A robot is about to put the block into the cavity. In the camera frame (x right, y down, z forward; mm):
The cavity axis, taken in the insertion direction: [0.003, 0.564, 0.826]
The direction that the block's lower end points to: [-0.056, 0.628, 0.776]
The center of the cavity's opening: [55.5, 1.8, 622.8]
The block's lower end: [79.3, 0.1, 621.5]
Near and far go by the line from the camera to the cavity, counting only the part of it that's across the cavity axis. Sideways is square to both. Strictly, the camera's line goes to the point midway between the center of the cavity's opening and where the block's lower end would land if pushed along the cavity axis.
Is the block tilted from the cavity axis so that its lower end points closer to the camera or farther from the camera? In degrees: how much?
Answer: Closer, 5 degrees

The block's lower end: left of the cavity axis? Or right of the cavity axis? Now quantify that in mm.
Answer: Right, 23 mm

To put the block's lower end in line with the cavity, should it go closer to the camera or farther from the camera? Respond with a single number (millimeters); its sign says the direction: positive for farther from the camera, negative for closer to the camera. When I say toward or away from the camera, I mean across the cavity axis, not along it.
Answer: -5

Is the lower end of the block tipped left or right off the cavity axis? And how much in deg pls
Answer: Left, 2 degrees
